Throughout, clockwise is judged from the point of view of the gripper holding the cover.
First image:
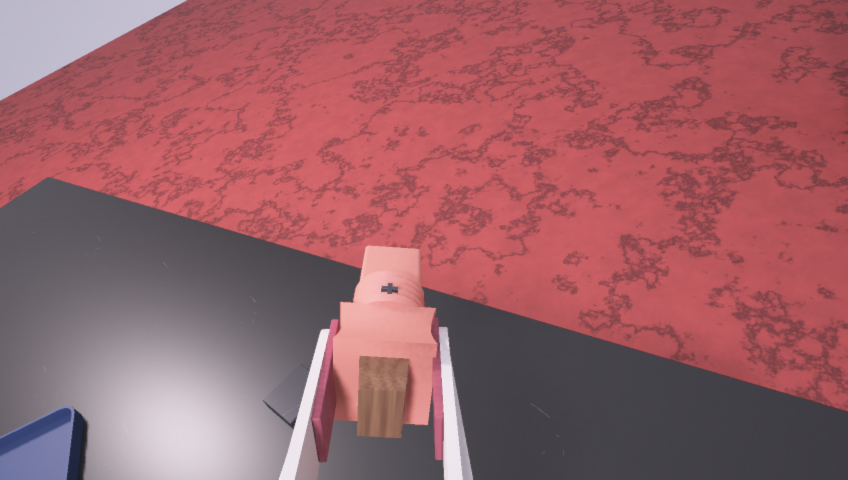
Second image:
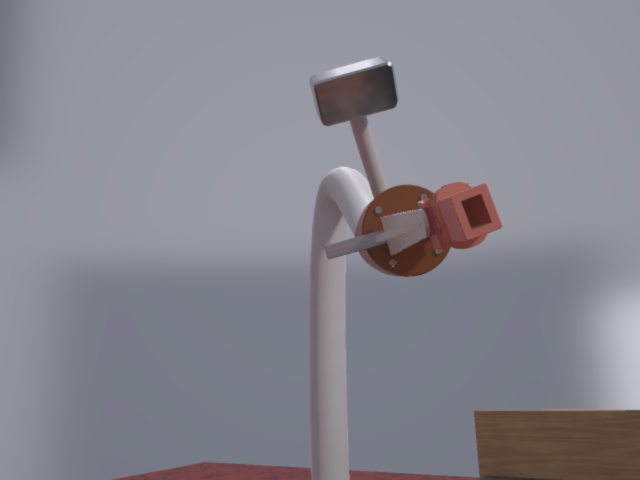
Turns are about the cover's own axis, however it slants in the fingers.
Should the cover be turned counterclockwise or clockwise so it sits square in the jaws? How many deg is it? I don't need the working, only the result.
5° counterclockwise
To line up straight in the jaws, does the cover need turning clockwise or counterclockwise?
counterclockwise
